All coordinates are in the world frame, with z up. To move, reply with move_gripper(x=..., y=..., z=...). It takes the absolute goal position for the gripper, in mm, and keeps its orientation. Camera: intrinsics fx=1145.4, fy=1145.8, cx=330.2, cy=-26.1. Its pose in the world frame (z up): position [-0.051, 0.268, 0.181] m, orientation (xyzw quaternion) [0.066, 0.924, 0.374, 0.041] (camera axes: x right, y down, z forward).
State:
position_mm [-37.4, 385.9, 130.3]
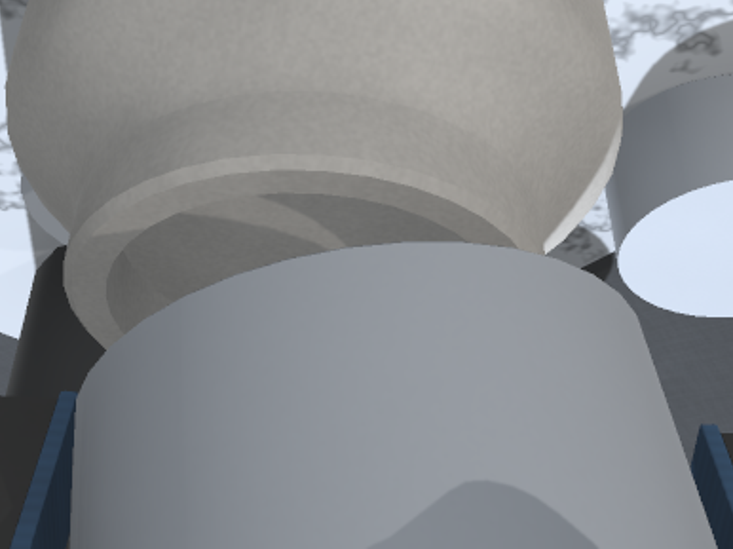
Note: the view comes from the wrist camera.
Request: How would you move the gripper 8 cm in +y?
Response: move_gripper(x=-37.4, y=465.9, z=130.3)
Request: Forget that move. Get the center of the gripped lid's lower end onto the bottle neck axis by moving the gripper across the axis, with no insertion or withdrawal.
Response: move_gripper(x=-30.9, y=383.9, z=130.3)
